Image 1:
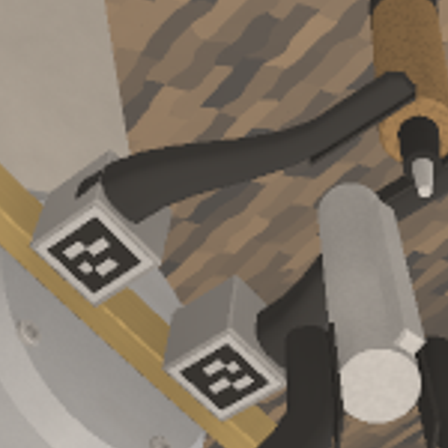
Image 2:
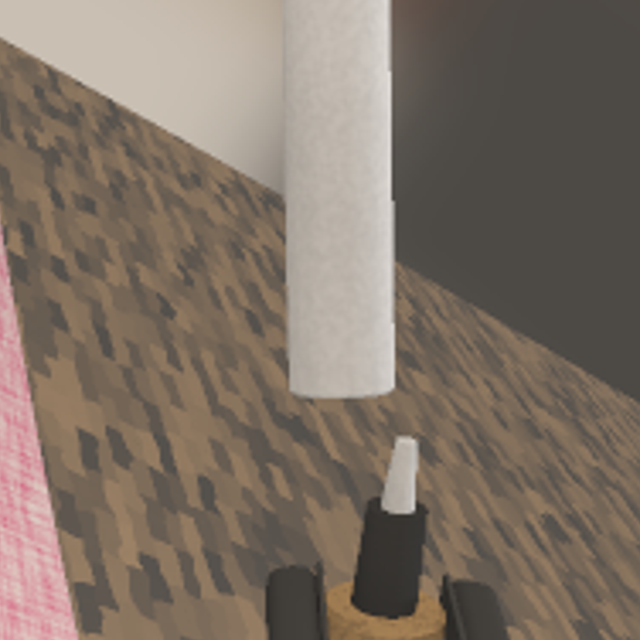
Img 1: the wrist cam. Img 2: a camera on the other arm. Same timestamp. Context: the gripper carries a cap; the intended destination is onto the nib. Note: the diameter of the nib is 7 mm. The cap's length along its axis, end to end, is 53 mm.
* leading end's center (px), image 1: (350, 212)
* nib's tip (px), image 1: (425, 191)
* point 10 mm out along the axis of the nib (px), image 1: (429, 227)
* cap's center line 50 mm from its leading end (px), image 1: (376, 373)
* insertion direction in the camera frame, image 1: [-0.06, -0.55, 0.83]
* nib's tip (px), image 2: (406, 440)
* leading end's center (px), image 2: (342, 391)
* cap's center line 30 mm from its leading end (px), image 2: (336, 62)
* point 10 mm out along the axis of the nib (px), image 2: (420, 343)
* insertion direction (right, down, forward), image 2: [-0.13, 0.94, 0.31]
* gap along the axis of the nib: 7 mm
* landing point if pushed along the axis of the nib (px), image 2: (333, 463)
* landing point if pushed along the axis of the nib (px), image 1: (349, 187)

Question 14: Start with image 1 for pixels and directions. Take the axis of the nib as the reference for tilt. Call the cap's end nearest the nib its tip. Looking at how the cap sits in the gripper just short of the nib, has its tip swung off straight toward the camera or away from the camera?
Its tip has swung 11° away from the camera.

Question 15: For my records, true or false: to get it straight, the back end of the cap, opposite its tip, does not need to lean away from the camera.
False

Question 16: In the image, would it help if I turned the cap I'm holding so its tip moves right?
Yes

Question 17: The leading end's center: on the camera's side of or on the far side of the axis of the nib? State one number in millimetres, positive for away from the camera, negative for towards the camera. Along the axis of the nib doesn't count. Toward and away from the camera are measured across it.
-2

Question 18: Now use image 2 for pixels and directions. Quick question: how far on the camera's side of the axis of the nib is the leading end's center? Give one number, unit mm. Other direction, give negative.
10
